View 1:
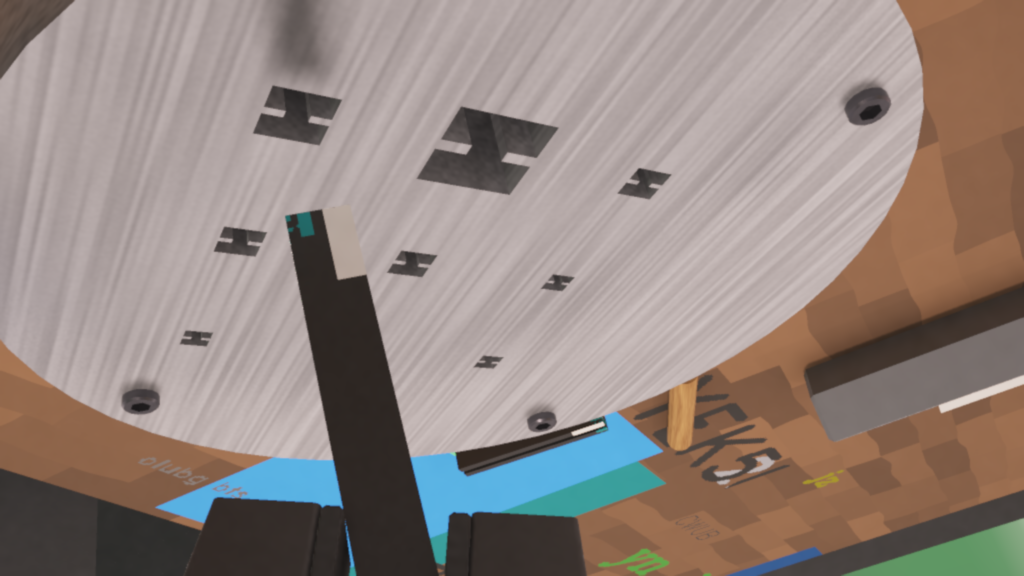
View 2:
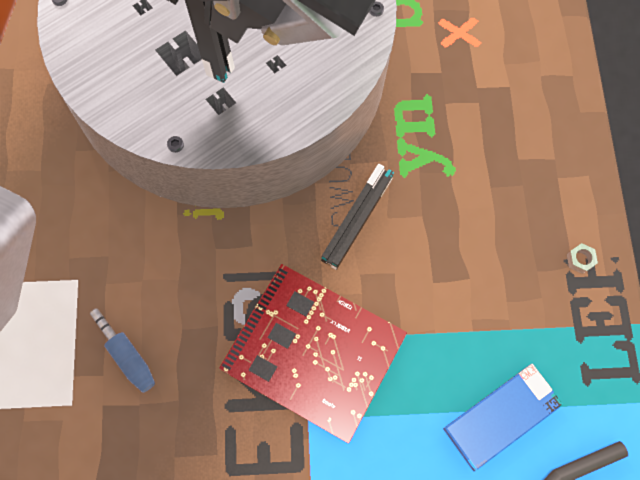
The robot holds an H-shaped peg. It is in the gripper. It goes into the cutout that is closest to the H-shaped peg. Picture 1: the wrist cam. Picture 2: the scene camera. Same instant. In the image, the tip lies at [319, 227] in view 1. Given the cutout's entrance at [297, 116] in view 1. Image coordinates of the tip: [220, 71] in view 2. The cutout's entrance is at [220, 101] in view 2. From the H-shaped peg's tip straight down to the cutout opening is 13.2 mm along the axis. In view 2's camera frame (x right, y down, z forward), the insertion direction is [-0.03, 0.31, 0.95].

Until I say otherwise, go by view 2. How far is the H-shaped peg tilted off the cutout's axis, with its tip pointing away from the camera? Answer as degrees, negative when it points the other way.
-5
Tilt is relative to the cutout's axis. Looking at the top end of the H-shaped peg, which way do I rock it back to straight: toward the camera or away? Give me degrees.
Toward the camera, 5°
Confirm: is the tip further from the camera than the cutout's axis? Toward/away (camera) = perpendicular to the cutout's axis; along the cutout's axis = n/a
yes
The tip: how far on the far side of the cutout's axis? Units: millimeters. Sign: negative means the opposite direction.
3.9
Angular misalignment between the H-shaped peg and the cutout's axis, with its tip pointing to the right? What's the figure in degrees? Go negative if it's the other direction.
2
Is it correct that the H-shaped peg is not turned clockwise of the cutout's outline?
Yes
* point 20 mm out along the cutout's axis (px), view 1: [311, 256]
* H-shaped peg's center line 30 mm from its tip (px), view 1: [373, 472]
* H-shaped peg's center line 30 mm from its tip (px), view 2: [205, 15]
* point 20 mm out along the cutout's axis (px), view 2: [215, 72]
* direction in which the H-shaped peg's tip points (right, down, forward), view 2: [0.03, 0.38, 0.93]
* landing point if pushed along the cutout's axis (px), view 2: [224, 90]
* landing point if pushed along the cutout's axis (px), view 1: [310, 139]
